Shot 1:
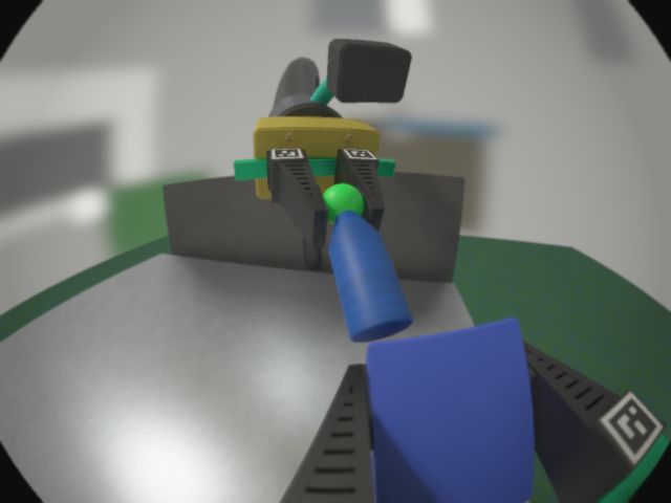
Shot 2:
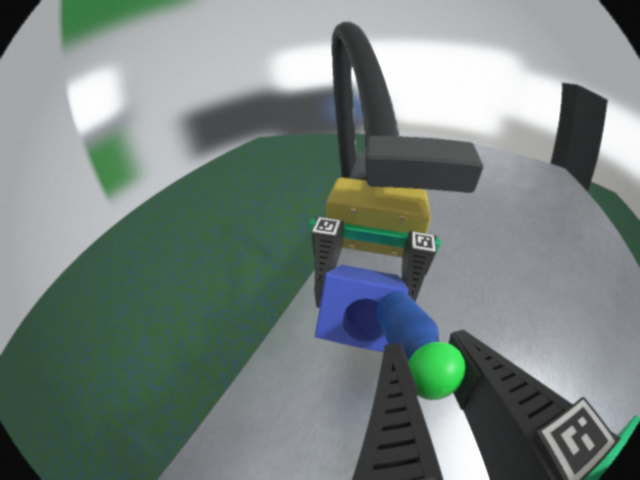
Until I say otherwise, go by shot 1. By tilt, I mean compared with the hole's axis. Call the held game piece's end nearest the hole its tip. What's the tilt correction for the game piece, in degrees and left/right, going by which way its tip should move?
10° left
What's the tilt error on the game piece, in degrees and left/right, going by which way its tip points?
10° right
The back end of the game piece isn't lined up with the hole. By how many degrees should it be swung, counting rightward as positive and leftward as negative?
+10°
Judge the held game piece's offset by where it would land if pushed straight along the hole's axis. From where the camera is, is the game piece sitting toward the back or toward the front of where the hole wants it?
front
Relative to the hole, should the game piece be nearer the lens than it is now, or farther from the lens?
Farther
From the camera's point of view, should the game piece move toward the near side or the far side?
Toward the far side.
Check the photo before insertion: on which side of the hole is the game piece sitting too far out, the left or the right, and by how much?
The left, 11.3 mm
